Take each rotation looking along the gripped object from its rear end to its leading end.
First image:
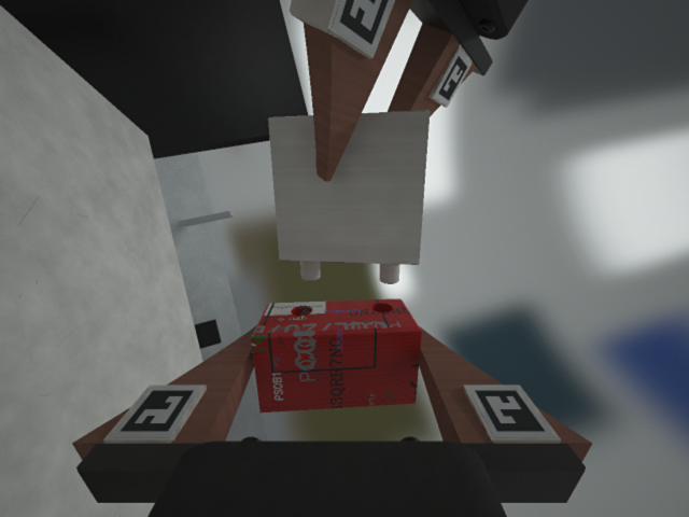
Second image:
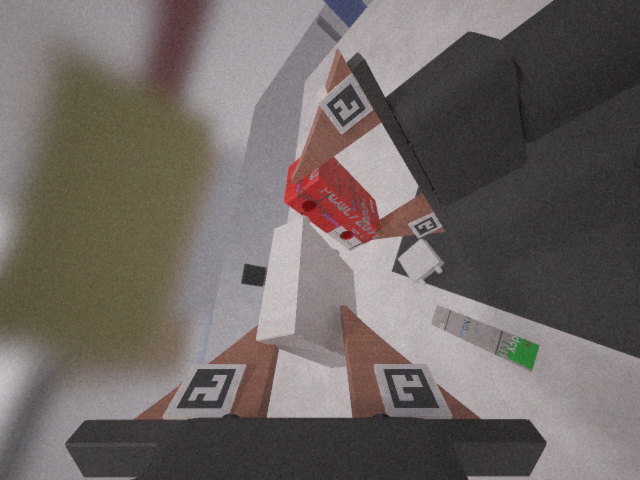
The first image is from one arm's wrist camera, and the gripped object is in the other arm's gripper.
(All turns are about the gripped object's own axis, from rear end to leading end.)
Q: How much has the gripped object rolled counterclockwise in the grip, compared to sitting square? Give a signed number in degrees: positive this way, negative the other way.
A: 30.9
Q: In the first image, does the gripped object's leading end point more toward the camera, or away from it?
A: Away
